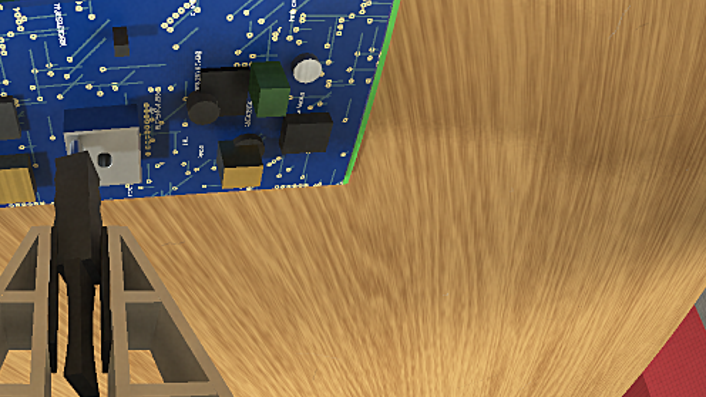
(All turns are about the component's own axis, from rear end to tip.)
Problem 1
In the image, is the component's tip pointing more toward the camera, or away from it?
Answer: Away
